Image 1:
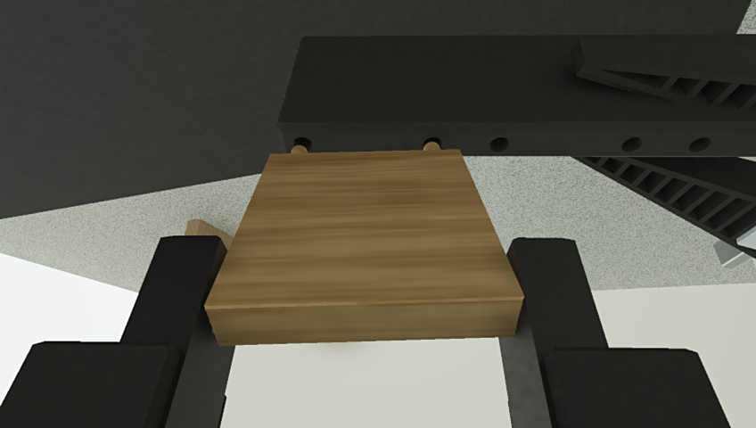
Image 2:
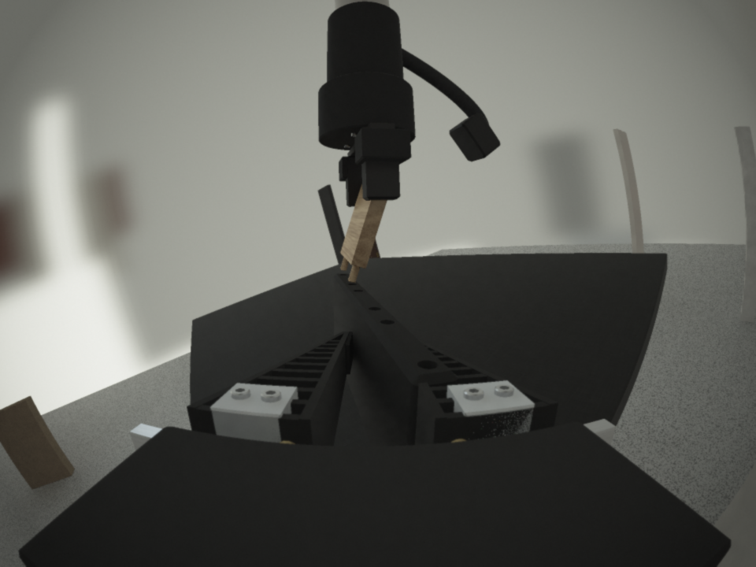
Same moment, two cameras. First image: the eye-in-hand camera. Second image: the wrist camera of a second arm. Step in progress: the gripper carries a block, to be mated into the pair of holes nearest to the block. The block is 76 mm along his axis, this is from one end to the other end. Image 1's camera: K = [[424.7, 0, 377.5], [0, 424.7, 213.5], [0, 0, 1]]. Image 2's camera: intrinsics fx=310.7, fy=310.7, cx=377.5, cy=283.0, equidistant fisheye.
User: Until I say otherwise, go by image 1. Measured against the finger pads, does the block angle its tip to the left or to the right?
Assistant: Left
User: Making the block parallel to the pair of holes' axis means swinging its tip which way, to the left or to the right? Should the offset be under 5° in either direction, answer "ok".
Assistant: ok
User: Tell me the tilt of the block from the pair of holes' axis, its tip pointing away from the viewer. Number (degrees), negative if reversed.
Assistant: 15.9
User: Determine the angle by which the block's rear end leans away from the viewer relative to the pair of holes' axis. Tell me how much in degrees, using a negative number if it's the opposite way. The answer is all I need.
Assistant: -15.9
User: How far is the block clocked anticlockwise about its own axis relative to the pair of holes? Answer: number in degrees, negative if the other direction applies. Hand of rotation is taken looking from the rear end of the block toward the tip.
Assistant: 0.0
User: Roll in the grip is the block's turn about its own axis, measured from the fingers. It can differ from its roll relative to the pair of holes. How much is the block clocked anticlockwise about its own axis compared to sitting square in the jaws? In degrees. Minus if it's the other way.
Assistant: 0.4
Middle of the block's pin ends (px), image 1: (365,150)
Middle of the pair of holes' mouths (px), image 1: (367,144)
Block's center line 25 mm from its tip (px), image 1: (365,187)
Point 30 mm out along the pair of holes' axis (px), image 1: (364,210)
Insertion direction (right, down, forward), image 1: [0.02, -0.75, 0.66]
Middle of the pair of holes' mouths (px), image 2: (347,279)
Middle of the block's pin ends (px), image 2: (347,275)
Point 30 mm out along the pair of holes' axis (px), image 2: (347,240)
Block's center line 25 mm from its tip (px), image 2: (356,244)
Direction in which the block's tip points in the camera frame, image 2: [-0.30, 0.94, 0.15]
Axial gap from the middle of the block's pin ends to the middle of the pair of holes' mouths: 2.8 mm
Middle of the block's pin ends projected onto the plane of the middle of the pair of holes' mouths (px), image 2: (347,278)
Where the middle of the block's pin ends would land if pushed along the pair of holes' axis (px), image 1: (366,144)
